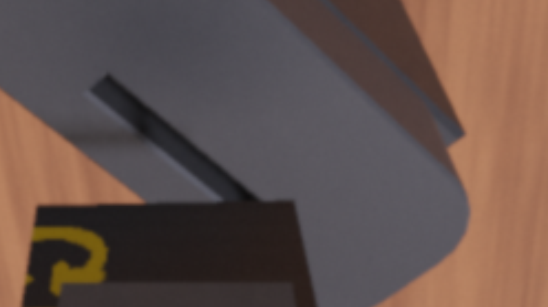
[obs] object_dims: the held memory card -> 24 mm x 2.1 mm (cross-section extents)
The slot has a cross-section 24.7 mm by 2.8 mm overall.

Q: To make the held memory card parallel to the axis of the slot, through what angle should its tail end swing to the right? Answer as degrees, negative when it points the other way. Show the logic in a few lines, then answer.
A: Leading end at [165, 210]
10 mm back along its center line: [168, 284]
If it were straight, that would be at [166, 284]
The difference has a component of 2.1 px to the right
At about 11.81 px/mm, that's 2.1 / 11.81 = 0.2 mm
Its tail end leans asin(0.2 / 10) = 1° that way, so its leading end points to the left
=> -1
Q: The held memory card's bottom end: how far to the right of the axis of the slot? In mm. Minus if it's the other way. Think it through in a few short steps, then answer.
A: Leading end at [165, 210], slot at [183, 155]
Gap along the axis ≈ 11.7 mm
Pushed straight in, it lands at [165, 139]
Its miss has a component of 17.4 px to the left
Scale that way ≈ 9.54 px/mm
Offset = 17.4 / 9.54 = 1.8 mm
=> -1.8
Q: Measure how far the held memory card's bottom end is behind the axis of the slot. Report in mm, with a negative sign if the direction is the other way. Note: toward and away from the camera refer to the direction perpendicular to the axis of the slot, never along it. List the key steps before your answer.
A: Leading end at [165, 210], slot at [183, 155]
Gap along the axis ≈ 11.7 mm
Pushed straight in, it lands at [165, 139]
Its miss has a component of 16.4 px toward the viewer
Scale that way ≈ 7.85 px/mm
Offset = 16.4 / 7.85 = 2.1 mm
=> -2.1
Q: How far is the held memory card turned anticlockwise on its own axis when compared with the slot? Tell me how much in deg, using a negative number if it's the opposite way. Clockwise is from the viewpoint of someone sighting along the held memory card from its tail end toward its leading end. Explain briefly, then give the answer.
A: Across its leading end, its midline runs from [37, 212] to [293, 207]
Matched to the slot, that would run from [70, 136] to [252, 276]
So it's rolled about 45° anticlockwise
=> 45
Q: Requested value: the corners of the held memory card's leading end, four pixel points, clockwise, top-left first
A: [36, 203], [294, 198], [292, 216], [38, 221]
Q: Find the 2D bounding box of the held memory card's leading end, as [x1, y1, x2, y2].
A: [36, 198, 294, 221]
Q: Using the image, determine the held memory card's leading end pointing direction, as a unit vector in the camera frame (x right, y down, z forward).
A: [-0.03, -0.49, 0.87]
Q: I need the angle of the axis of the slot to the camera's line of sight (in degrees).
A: 35
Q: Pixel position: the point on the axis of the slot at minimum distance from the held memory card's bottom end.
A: [185, 227]
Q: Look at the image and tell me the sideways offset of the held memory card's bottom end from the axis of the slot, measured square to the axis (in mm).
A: 2.8
